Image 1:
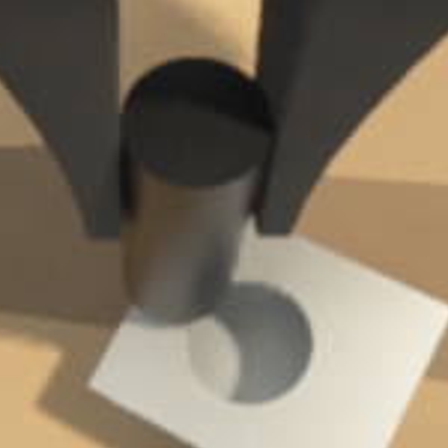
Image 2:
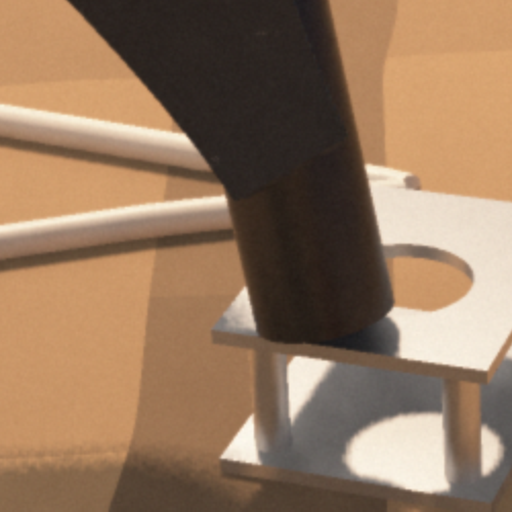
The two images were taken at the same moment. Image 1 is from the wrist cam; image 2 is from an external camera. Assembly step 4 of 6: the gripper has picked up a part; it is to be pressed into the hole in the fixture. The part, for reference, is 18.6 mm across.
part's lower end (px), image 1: [177, 270]
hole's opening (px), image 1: [248, 341]
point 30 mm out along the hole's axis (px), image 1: [238, 300]
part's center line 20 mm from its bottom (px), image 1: [184, 218]
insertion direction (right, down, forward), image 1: [0.19, 0.28, 0.94]
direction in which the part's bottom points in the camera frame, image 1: [0.02, 0.42, 0.91]
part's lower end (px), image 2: [325, 314]
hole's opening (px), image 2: [398, 279]
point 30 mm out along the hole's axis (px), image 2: [389, 76]
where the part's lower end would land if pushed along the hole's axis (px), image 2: [326, 328]
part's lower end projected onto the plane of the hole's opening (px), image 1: [178, 274]

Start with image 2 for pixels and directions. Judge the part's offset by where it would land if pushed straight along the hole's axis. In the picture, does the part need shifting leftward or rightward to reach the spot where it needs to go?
It needs shifting rightward.

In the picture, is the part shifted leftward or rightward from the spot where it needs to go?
It's shifted leftward.

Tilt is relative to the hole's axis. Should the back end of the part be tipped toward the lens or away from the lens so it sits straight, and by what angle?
Toward the lens, 8.2°

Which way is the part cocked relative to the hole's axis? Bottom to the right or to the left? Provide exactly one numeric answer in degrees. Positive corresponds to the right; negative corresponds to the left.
9.2

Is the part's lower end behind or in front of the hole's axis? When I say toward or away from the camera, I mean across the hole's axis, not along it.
in front

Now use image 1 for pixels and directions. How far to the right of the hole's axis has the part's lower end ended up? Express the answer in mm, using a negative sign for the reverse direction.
-11.0
